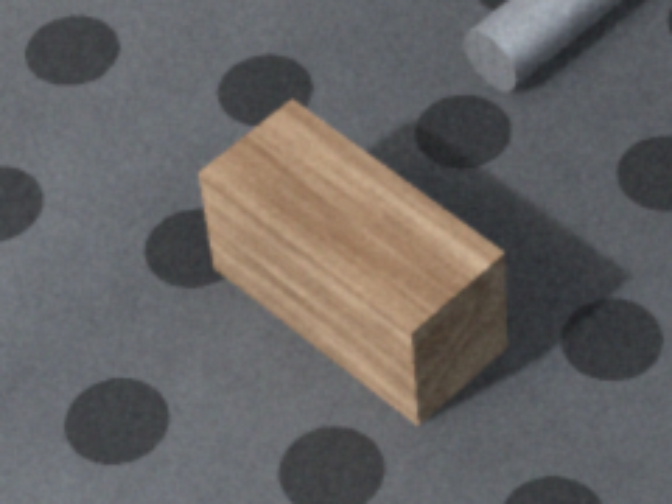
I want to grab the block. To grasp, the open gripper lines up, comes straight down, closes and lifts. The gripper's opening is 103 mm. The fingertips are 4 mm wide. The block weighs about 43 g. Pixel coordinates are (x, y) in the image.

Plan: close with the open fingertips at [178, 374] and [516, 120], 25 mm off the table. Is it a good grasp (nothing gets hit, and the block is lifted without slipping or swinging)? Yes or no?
Yes
